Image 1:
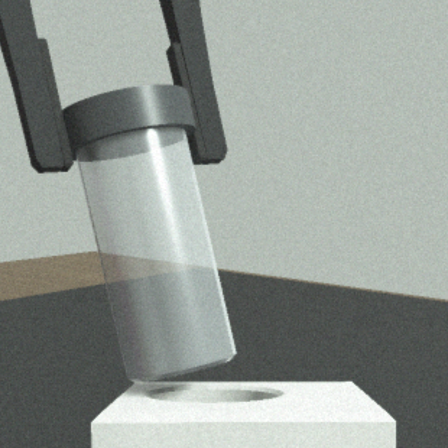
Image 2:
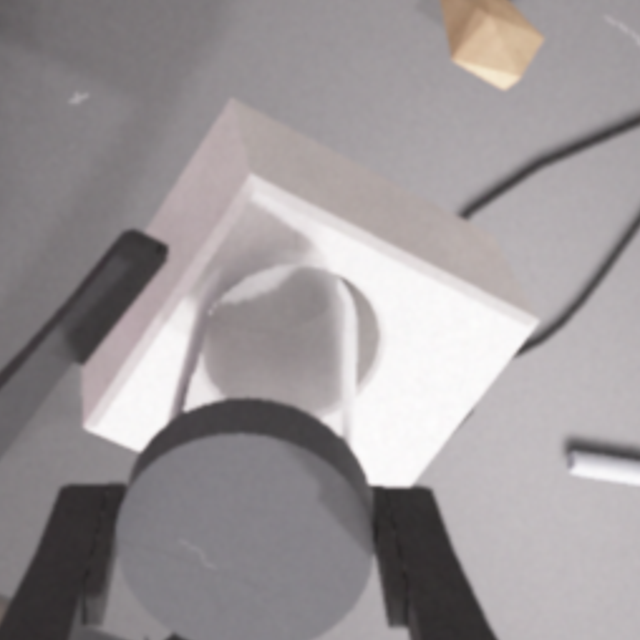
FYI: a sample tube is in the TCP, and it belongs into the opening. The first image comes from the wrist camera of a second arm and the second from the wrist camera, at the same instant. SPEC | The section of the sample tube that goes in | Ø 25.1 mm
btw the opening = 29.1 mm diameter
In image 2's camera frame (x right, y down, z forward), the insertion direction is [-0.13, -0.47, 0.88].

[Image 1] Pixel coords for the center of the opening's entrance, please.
(214, 393)
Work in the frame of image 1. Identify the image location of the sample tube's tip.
(183, 369)
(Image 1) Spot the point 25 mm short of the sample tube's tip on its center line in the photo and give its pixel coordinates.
(158, 261)
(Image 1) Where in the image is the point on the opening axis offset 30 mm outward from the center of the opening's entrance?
(213, 256)
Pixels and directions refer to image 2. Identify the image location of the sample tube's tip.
(275, 320)
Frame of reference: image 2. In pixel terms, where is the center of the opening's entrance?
(292, 346)
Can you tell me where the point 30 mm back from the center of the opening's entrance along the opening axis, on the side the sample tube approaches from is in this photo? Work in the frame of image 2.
(321, 462)
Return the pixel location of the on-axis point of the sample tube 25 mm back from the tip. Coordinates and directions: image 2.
(264, 398)
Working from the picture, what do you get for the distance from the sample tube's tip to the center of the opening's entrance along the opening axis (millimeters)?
4.6
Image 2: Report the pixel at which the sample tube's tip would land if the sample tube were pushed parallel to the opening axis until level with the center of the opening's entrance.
(271, 304)
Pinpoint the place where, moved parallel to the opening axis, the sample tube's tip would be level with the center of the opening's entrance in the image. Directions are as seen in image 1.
(183, 390)
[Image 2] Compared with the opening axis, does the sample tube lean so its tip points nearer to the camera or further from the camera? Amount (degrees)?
9° further
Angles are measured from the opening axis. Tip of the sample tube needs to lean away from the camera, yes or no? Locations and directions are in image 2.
No
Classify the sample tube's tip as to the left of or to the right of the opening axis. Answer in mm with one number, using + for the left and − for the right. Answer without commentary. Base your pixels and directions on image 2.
+1.6
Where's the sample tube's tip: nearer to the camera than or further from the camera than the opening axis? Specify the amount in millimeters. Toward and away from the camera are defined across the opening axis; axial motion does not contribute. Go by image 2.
8.7 mm nearer
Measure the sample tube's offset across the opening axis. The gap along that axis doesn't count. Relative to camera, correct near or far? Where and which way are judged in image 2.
Far
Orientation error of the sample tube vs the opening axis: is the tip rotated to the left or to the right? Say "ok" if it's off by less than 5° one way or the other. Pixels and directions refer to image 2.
right
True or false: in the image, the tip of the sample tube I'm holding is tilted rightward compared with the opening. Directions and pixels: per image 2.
True
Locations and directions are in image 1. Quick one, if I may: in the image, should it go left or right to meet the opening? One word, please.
right
